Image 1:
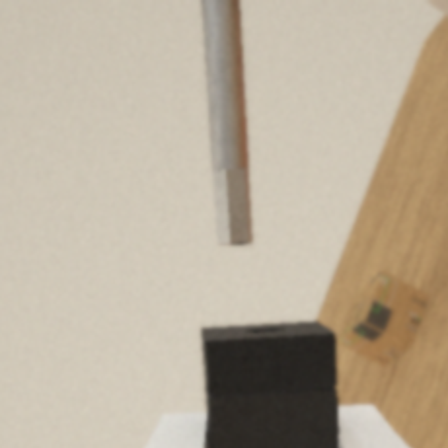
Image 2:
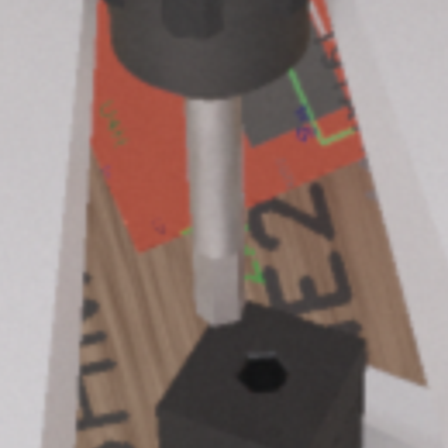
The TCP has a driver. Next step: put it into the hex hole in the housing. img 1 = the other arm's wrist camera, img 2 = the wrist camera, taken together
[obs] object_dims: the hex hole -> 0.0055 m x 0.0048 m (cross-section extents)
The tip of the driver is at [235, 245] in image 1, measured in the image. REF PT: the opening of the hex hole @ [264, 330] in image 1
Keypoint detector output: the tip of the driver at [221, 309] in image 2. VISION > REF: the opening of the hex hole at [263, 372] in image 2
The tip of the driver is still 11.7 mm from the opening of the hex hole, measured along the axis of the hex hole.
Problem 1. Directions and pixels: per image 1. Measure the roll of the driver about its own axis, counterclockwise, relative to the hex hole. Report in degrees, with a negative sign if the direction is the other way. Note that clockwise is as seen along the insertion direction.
+11
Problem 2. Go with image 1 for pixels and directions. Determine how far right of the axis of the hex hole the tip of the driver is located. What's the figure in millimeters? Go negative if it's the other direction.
-3.5
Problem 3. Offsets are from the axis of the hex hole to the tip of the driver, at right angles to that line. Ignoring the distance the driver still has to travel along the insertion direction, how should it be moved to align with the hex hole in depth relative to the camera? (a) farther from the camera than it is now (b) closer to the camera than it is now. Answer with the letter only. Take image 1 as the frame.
b
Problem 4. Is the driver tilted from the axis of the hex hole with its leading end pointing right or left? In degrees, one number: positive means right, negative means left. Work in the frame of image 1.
0
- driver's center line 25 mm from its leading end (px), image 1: [223, 51]
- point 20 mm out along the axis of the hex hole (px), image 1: [257, 181]
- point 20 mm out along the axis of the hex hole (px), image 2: [261, 239]
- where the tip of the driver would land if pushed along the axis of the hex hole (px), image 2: [224, 385]
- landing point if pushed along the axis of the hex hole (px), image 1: [240, 329]
